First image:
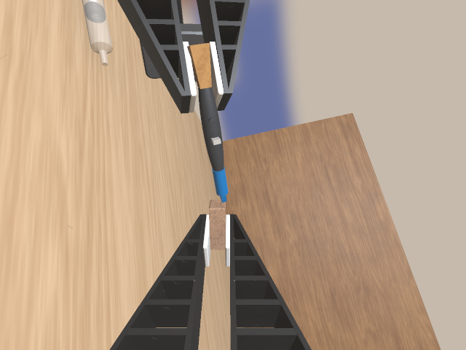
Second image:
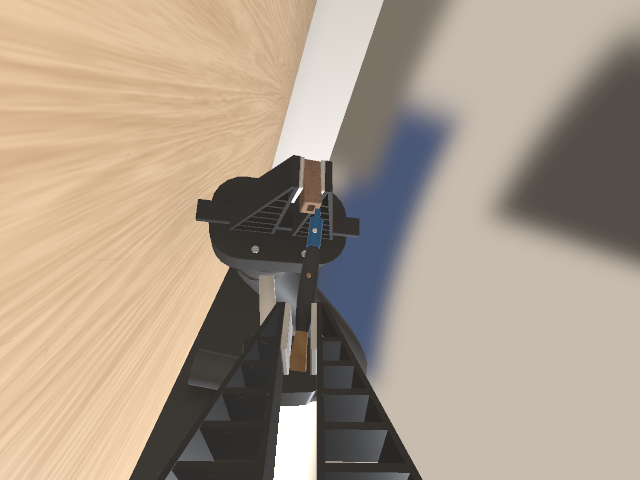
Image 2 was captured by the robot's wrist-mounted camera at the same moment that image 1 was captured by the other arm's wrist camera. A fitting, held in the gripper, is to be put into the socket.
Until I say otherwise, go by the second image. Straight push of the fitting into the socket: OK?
No. Swing the fitting's back end 9° to the right and 6° toward the viewer, pivoting on its leading end. Twist it 16° clockwise, as seen from its back end. Shift the fitting 0.32 cm to the left. Then guide it straight in.

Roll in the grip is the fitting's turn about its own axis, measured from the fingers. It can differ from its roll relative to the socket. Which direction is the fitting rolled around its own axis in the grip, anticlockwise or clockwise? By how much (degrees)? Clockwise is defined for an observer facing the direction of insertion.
Hard to tell from this view: probably between 37° clockwise and 10° anticlockwise. A closer look or another angle would help.
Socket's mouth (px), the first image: [217, 203]
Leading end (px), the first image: [223, 200]
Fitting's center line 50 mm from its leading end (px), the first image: [205, 93]
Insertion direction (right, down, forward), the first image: [0.00, 0.93, 0.37]
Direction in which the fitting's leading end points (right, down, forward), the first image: [0.12, 0.86, 0.50]
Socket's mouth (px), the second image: [310, 208]
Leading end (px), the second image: [317, 210]
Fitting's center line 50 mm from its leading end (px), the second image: [302, 325]
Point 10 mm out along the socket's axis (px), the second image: [311, 227]
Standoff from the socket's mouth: 0.15 cm
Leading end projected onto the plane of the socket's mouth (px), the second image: [317, 207]
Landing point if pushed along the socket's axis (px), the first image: [223, 202]
